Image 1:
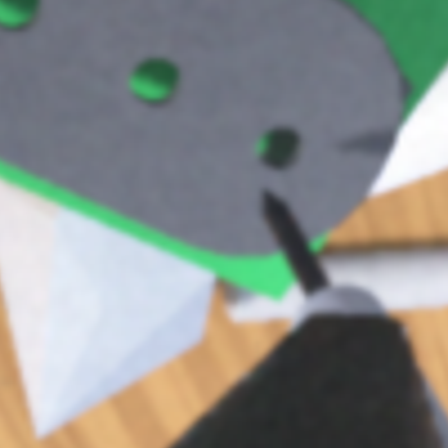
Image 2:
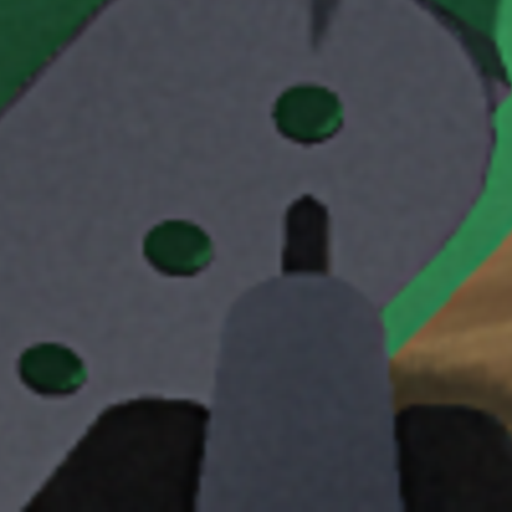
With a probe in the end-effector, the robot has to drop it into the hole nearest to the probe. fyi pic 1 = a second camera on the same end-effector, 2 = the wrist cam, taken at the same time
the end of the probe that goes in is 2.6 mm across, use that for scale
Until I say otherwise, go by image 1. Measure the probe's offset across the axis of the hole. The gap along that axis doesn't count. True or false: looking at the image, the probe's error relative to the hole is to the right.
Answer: False
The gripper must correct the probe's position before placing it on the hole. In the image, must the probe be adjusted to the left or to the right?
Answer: To the right
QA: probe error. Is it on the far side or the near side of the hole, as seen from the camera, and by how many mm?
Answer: Near side, 1 mm
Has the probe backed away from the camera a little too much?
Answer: No
